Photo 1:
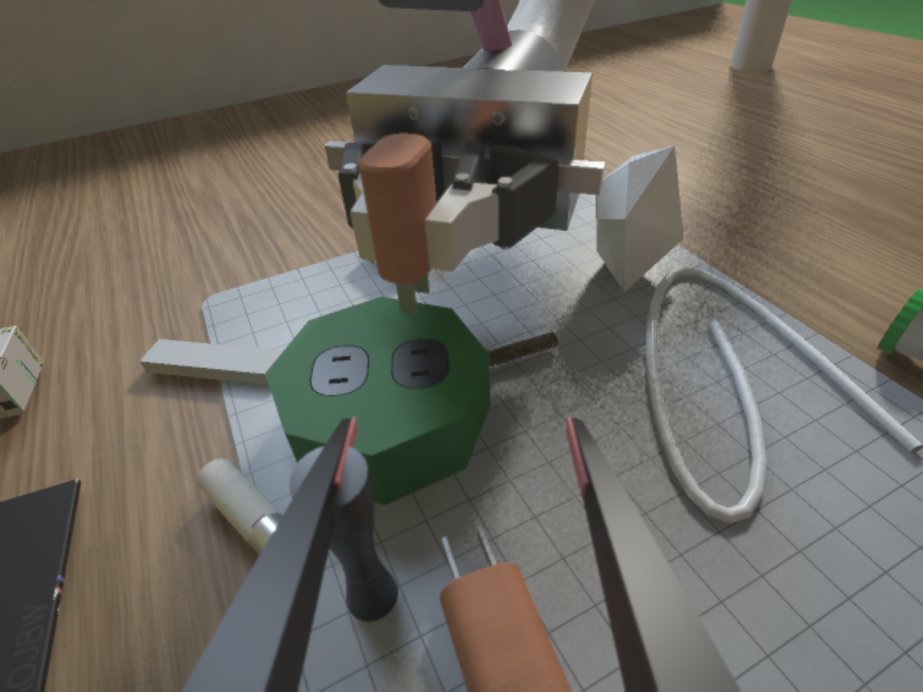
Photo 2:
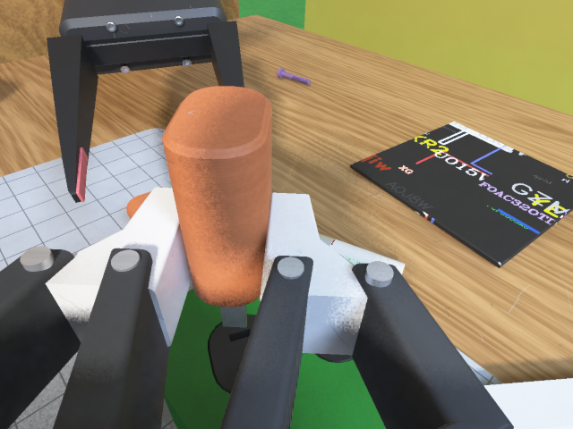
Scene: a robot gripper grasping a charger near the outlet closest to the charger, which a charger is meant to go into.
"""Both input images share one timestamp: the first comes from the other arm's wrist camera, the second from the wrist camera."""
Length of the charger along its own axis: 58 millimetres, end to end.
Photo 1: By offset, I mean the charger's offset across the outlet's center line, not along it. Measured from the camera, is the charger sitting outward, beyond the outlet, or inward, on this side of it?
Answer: Outward

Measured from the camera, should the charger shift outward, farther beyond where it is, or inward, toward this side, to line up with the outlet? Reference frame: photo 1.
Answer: Inward

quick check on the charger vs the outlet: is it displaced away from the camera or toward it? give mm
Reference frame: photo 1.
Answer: away from the camera, 2 mm

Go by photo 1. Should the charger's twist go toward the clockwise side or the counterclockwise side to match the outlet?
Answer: counterclockwise

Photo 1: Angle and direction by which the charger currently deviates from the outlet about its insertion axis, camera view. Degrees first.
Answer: 21.6° clockwise

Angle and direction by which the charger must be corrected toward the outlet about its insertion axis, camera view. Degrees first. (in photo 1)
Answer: 21.6° counterclockwise

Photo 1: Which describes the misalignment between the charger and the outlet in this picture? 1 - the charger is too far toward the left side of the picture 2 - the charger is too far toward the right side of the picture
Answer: 2
